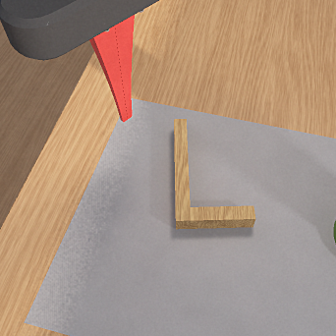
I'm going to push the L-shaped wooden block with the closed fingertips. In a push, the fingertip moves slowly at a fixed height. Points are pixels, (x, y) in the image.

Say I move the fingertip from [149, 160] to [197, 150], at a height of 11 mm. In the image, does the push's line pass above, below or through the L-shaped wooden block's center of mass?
Above it

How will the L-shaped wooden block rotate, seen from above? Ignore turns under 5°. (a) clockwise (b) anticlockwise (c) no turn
a
